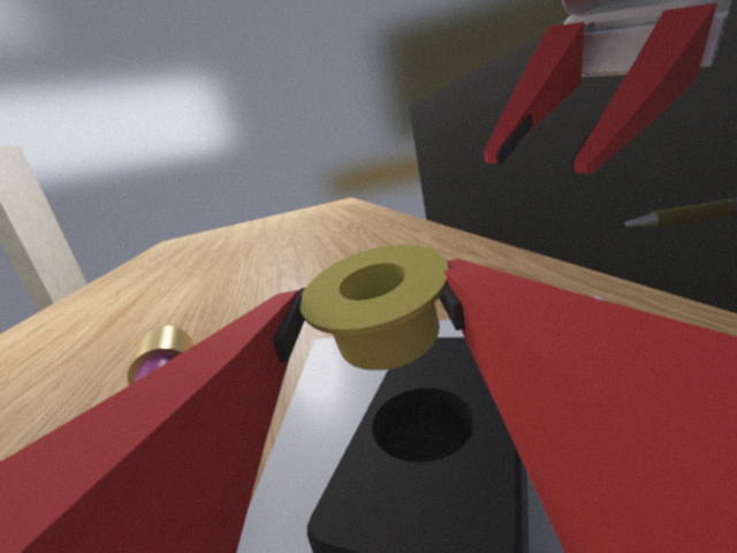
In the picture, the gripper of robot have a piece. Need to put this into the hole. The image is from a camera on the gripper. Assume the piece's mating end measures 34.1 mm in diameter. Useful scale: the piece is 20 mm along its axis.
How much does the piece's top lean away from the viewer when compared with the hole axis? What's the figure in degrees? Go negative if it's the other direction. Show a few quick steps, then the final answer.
Bottom at [387, 332]
20 mm back along its center line: [372, 281]
If it were straight, that would be at [376, 276]
The difference has a component of 3.5 px toward the viewer
At about 1.05 px/mm, that's 3.5 / 1.05 = 3.3 mm
Its top leans asin(3.3 / 20) = 9° that way, so its bottom points away from the viewer
=> -9
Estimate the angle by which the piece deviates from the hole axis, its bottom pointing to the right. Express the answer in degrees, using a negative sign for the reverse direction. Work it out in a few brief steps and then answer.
Bottom at [387, 332]
20 mm back along its center line: [372, 281]
If it were straight, that would be at [376, 276]
The difference has a component of 4.9 px to the left
At about 3.23 px/mm, that's 4.9 / 3.23 = 1.5 mm
Its top leans asin(1.5 / 20) = 4° that way, so its bottom points to the right
=> 4
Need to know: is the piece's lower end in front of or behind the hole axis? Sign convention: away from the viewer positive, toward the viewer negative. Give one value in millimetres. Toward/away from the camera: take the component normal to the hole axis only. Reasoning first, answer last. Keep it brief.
Bottom at [387, 332], hole at [421, 420]
Gap along the axis ≈ 34.7 mm
Pushed straight in, it lands at [405, 417]
Its miss has a component of 6.1 px away from the viewer
Scale that way ≈ 1.98 px/mm
Offset = 6.1 / 1.98 = 3.1 mm
=> 3.1
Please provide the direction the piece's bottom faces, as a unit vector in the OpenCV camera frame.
[0.27, 0.85, 0.46]
